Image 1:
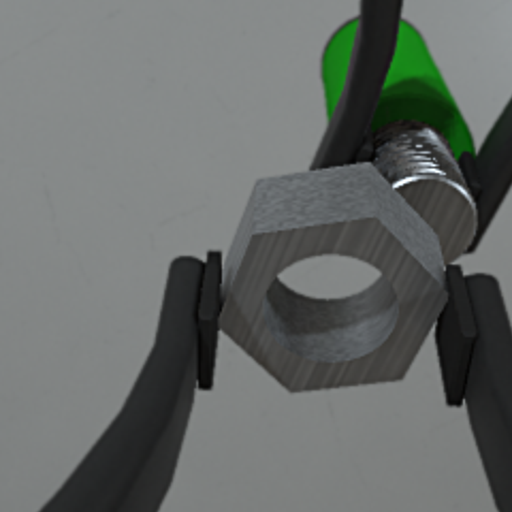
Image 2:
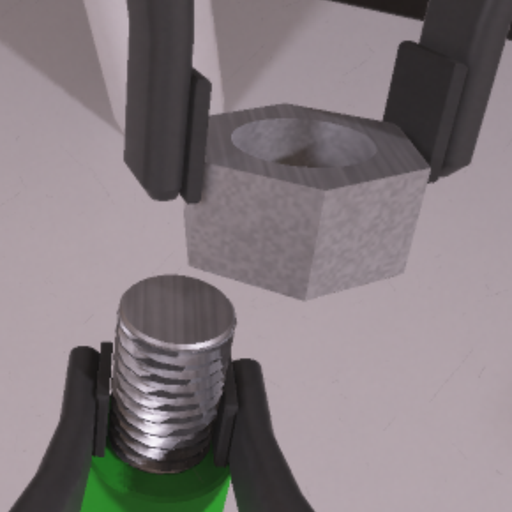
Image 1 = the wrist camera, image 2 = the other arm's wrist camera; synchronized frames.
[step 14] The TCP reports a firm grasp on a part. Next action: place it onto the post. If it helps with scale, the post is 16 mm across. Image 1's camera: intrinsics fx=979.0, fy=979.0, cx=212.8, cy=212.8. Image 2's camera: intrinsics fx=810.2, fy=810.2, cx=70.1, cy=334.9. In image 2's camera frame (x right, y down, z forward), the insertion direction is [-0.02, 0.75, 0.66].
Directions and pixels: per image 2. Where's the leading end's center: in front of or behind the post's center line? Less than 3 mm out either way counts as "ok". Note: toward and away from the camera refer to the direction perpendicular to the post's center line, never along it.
behind

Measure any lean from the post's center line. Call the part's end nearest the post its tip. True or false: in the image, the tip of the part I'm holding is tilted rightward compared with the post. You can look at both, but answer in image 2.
True

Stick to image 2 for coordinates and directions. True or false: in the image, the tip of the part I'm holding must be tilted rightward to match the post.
False

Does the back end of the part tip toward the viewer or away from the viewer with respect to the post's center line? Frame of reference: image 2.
away

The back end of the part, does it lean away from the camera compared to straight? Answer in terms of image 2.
Yes

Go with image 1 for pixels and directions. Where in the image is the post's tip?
[423, 225]

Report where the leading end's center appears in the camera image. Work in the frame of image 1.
[328, 249]

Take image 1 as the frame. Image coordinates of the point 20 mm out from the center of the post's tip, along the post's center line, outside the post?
[443, 292]

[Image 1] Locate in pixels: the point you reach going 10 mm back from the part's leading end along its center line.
[329, 293]

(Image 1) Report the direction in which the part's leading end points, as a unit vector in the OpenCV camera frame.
[0.08, -0.53, 0.85]

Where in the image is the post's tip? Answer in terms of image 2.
[177, 307]

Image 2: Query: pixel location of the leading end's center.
[286, 243]

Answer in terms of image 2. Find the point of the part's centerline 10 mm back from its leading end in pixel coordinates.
[298, 169]

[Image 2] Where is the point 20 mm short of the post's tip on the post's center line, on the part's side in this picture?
[196, 173]

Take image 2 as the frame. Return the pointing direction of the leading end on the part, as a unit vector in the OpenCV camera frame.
[0.00, 0.84, 0.55]

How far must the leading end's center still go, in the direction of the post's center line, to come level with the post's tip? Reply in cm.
0.80 cm

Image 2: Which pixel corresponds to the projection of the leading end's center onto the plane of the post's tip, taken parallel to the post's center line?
[274, 292]

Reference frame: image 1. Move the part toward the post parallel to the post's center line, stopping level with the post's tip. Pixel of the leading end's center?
[326, 225]
